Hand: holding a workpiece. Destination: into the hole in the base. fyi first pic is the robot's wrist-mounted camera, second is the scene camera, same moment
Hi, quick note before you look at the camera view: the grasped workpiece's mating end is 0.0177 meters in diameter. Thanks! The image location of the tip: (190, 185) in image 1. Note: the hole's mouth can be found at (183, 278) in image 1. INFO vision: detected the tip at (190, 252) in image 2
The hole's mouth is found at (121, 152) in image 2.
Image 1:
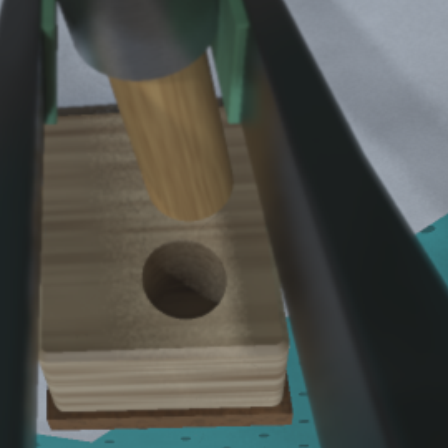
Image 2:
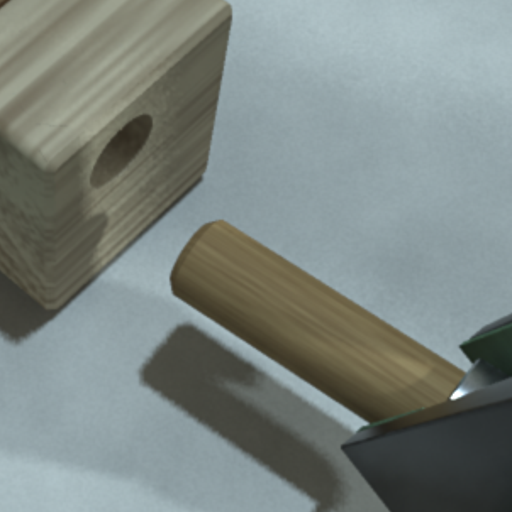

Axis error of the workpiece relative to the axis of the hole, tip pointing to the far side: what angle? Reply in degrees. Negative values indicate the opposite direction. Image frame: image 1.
1

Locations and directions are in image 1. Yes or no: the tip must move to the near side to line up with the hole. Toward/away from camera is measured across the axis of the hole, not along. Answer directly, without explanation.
yes

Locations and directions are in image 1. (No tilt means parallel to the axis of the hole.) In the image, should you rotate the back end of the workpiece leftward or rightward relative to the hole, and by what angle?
Rightward, 6°

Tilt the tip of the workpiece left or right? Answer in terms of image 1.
Left
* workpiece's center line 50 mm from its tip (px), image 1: (151, 42)
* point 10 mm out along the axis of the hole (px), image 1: (182, 257)
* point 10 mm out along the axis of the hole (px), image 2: (159, 182)
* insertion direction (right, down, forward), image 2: [-0.71, -0.62, 0.34]
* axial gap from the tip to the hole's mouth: 21.6 mm
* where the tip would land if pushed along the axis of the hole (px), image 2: (109, 188)
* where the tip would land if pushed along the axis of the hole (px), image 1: (193, 234)

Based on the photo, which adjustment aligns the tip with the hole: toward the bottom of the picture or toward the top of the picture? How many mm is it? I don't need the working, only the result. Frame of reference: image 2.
up, 7.0 mm

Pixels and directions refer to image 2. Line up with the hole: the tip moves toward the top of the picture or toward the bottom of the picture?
up
